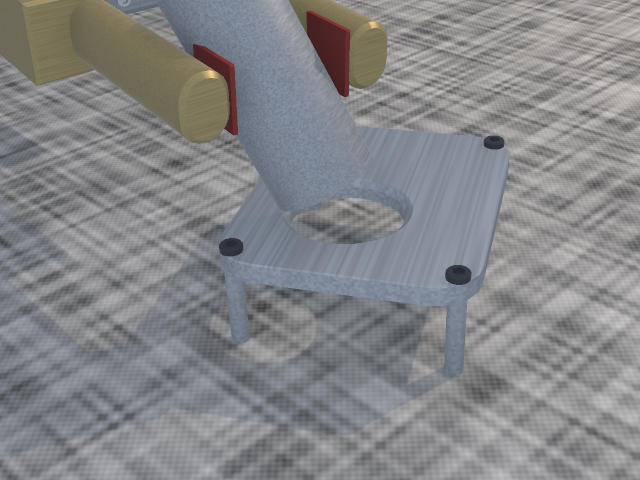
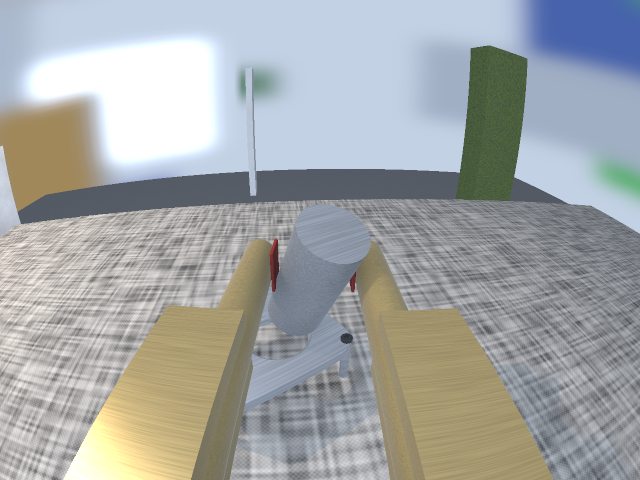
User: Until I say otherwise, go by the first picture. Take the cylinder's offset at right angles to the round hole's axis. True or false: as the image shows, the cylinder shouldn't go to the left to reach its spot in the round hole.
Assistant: True
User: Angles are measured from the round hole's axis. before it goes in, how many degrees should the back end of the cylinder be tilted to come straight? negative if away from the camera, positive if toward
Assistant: +8°
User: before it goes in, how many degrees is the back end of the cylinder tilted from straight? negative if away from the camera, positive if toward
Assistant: -8°
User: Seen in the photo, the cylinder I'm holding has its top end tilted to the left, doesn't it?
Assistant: Yes
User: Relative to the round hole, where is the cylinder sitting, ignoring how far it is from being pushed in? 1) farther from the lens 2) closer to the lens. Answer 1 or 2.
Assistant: 2
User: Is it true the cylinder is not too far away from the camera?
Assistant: Yes
